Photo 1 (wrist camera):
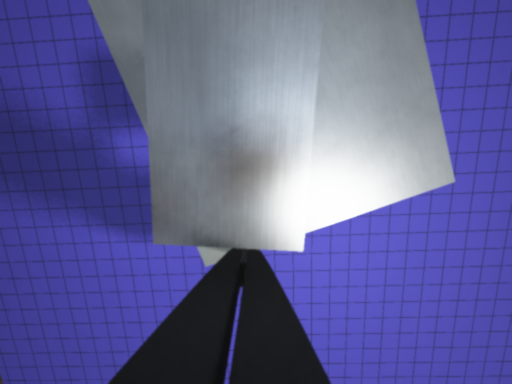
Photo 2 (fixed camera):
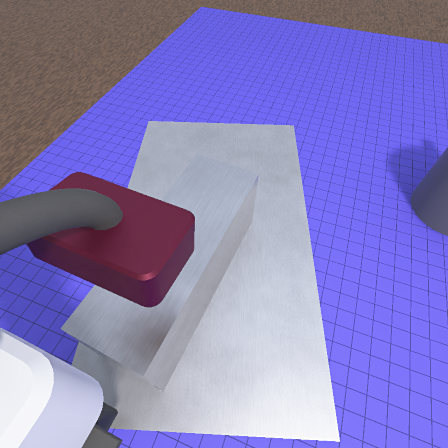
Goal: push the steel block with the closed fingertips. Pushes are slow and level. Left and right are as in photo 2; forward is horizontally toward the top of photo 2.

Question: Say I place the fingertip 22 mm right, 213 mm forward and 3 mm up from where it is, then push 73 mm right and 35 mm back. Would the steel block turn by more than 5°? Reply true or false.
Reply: true
